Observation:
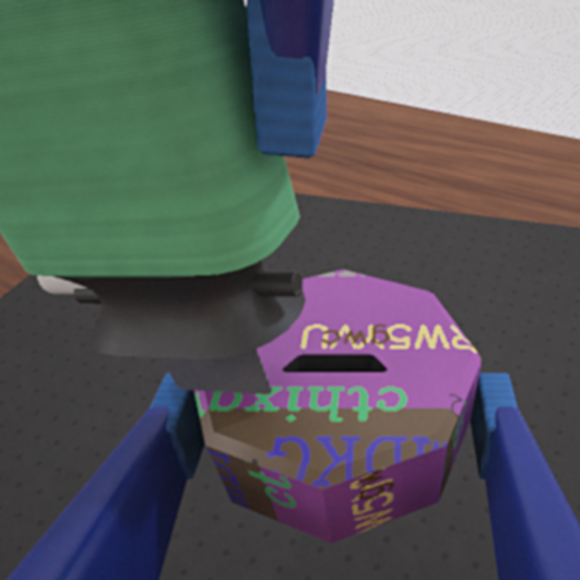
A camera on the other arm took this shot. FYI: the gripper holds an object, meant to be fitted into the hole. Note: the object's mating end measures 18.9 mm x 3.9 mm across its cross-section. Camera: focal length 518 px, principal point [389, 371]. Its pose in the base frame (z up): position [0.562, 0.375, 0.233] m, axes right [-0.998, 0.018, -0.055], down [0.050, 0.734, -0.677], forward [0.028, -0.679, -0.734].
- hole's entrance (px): [335, 363]
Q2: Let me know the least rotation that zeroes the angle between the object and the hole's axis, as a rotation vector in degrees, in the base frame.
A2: [-7, -8, 0]
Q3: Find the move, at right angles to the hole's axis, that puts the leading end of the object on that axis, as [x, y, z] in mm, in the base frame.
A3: [-18.6, -6.4, -1.0]
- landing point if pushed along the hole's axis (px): [230, 389]
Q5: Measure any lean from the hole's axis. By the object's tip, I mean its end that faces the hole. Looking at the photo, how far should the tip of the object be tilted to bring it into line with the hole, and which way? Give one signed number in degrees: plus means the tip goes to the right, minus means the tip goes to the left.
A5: -5°
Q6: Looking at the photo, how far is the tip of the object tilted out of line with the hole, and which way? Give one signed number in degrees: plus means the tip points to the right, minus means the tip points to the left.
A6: 5°
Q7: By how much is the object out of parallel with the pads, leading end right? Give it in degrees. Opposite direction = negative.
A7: 13
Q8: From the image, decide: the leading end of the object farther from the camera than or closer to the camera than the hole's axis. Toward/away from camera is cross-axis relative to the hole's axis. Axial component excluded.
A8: closer
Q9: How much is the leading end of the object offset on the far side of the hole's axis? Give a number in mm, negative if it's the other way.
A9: -1.0
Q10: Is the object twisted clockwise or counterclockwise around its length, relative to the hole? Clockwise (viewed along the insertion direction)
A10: clockwise
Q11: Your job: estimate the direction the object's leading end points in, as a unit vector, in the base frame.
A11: [-0.08, 0.13, -0.99]
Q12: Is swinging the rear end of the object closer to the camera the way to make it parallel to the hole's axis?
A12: yes
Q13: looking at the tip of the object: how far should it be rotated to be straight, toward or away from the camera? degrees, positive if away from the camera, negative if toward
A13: +9°
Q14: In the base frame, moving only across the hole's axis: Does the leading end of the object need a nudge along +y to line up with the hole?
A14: no
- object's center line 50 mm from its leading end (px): [87, 67]
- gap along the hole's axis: 1.4 mm
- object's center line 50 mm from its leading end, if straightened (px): [123, 77]
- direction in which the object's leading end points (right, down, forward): [0.13, 0.76, 0.64]
